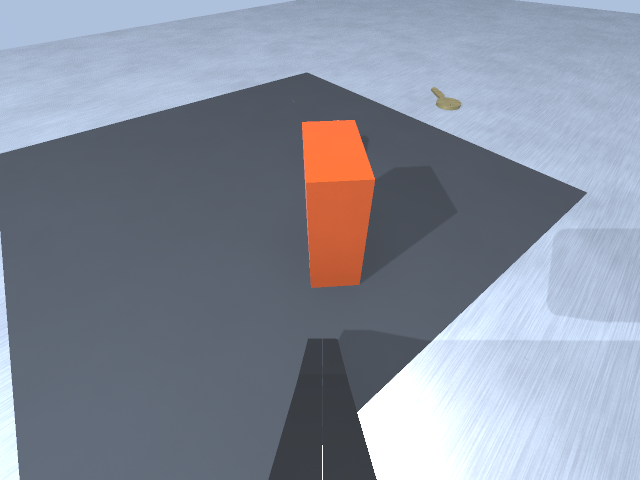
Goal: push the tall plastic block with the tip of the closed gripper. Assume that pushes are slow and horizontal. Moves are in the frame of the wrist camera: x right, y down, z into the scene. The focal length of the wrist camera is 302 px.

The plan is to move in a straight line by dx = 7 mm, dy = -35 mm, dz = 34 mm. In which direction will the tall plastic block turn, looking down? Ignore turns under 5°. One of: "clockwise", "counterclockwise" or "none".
none
